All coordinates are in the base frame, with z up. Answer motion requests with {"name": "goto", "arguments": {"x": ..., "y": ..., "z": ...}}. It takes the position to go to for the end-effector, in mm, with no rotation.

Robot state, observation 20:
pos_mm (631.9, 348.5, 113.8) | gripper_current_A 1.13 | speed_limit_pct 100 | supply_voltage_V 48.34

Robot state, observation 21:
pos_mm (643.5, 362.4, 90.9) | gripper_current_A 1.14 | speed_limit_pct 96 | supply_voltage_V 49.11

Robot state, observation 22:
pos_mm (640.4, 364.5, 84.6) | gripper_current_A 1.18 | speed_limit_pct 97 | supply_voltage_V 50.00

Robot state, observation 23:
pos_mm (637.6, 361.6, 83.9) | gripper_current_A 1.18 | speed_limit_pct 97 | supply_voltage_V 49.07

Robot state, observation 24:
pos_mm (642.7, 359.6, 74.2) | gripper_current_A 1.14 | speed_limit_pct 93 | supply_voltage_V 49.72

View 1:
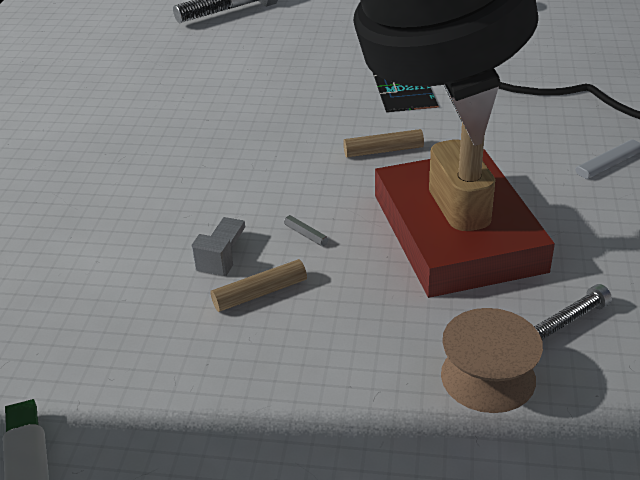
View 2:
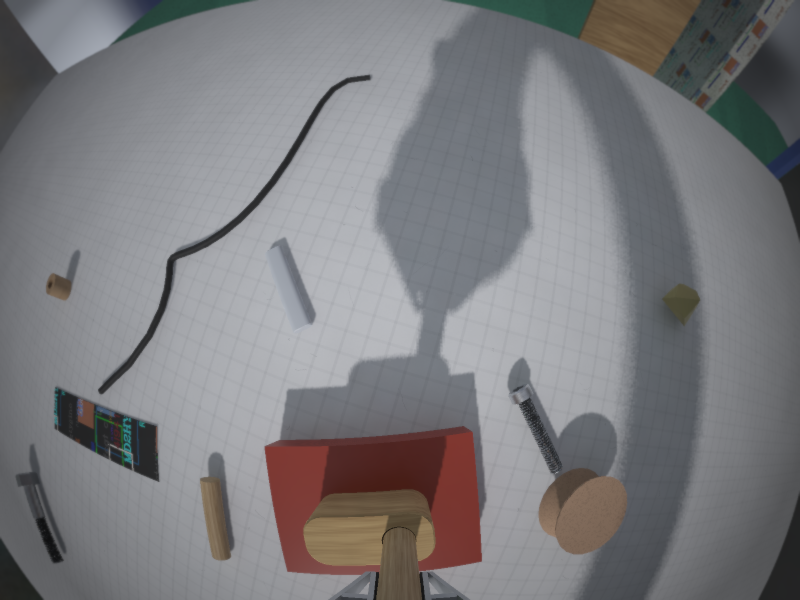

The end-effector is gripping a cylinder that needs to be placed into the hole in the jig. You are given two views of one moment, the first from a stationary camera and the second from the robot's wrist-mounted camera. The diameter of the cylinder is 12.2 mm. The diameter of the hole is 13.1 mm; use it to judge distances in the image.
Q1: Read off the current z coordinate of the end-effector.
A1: 74.2

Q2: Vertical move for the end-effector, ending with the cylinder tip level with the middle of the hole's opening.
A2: {"name": "goto", "arguments": {"x": 642.7, "y": 359.6, "z": 74.0}}

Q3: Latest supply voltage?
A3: 49.72 V
